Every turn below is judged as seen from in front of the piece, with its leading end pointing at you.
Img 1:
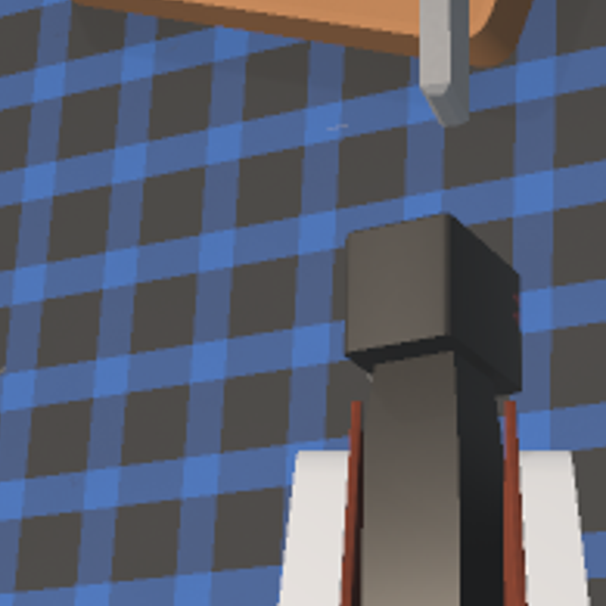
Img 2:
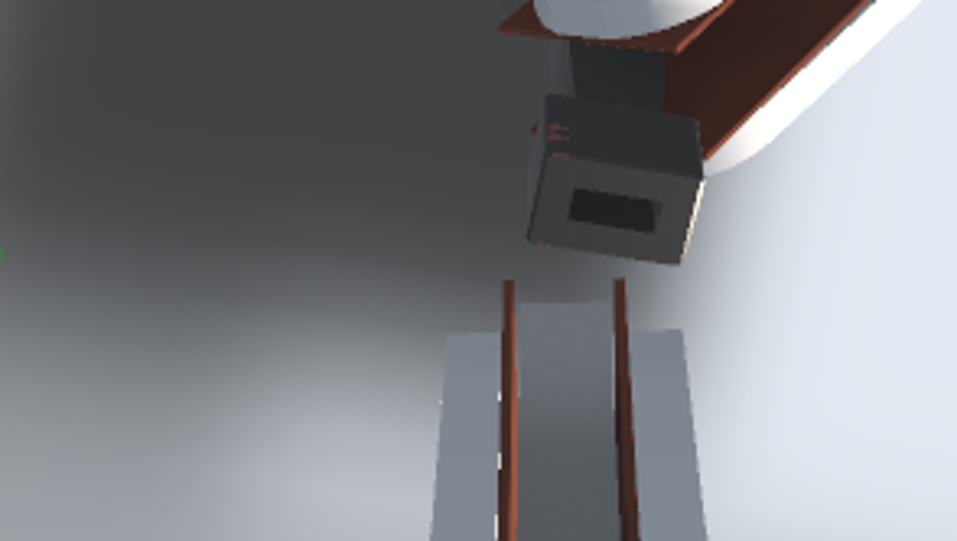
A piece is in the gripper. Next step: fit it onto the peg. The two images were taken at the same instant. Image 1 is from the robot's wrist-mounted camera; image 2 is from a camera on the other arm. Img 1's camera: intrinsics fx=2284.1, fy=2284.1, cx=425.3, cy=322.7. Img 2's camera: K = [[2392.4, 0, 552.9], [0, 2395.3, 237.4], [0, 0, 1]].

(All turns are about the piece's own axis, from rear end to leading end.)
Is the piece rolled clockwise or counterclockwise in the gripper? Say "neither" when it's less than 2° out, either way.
clockwise

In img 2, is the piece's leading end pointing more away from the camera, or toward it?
toward
